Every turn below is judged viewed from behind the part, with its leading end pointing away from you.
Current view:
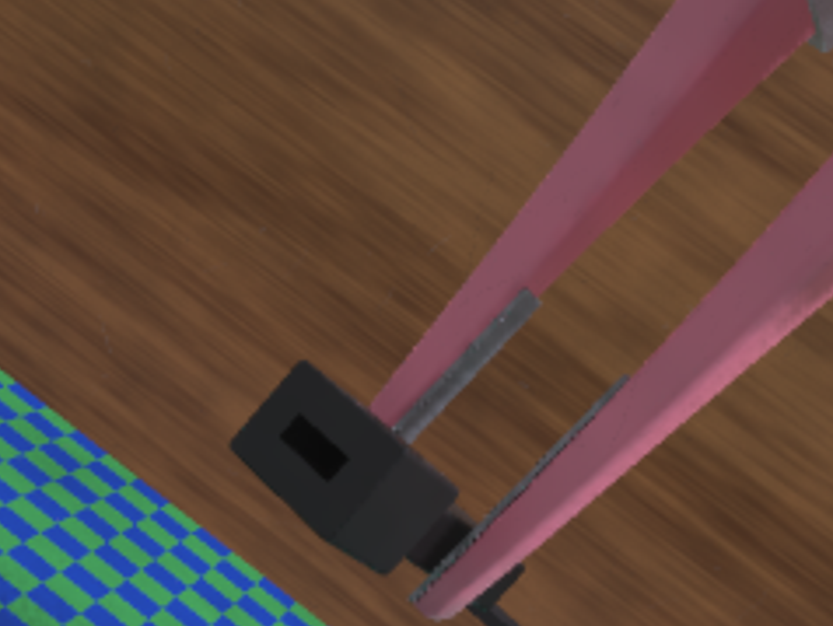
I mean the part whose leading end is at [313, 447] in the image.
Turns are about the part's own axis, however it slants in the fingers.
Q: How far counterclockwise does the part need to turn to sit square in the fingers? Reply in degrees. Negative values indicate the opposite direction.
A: 3

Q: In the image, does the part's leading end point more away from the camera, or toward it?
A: Toward
